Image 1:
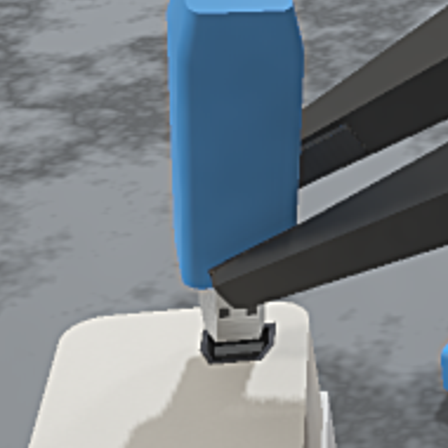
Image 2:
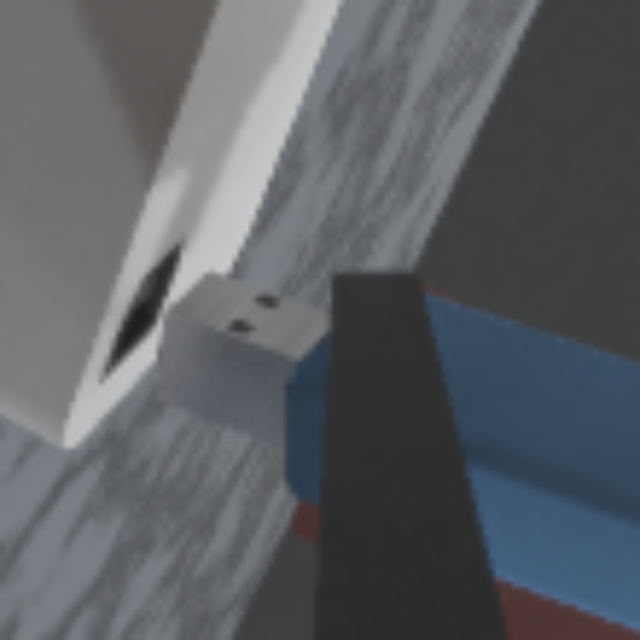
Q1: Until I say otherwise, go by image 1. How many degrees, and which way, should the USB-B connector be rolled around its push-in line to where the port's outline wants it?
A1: 11° clockwise.

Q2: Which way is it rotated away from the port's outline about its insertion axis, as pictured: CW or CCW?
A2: CCW

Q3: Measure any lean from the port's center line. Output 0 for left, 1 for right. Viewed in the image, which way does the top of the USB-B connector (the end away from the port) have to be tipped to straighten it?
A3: 0

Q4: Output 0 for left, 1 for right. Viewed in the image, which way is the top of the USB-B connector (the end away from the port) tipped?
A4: 1

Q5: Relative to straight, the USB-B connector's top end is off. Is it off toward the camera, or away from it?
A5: toward

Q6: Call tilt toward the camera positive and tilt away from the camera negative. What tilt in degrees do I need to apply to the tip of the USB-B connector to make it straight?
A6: +17°
